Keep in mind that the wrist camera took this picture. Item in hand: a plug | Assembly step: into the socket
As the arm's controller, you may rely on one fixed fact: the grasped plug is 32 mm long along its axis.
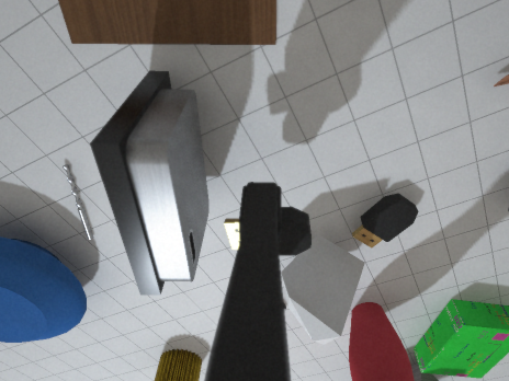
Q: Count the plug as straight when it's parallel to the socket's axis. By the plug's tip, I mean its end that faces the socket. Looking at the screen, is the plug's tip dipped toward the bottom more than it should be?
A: Yes

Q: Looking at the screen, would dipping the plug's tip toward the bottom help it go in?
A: No

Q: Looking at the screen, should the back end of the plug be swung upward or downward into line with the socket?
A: downward

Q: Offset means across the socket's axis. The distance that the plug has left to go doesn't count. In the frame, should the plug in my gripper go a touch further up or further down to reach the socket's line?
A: down

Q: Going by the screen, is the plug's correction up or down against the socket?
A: The correction is down on the screen.

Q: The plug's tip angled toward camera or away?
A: away

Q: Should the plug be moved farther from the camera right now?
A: No

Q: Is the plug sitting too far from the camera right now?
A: Yes

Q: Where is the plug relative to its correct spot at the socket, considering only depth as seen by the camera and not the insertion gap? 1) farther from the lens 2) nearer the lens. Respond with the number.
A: 1
